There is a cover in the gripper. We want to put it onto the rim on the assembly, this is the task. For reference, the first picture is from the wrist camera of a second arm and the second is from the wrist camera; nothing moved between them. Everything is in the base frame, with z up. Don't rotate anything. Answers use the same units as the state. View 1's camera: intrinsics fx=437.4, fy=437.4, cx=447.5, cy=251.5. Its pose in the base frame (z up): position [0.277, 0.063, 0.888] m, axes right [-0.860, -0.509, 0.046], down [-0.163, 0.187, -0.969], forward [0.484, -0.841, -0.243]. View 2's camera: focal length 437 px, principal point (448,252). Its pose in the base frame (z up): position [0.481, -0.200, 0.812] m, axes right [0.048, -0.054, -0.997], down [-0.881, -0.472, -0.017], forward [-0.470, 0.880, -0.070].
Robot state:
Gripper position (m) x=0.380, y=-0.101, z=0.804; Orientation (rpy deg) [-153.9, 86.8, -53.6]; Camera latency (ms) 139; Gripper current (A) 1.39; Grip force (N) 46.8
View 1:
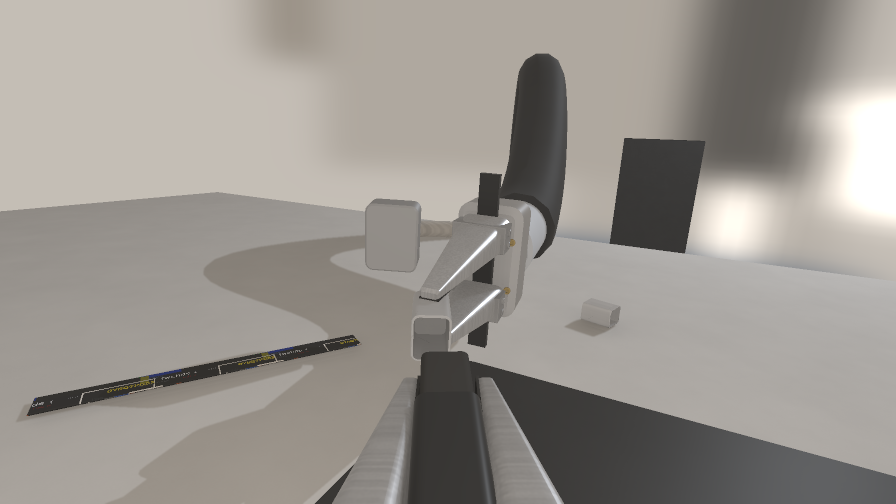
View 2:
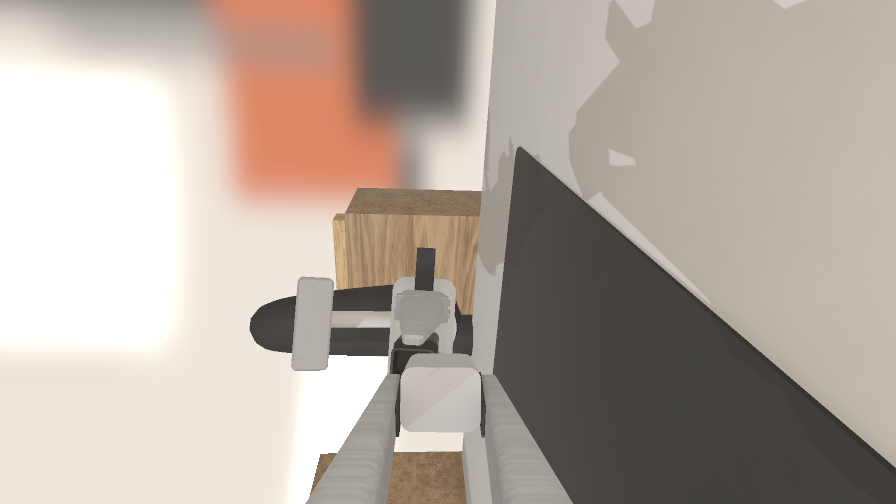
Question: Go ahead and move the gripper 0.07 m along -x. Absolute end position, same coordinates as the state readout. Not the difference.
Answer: x=0.310, y=-0.101, z=0.804

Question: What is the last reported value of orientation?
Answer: [-153.9, 86.8, -53.6]
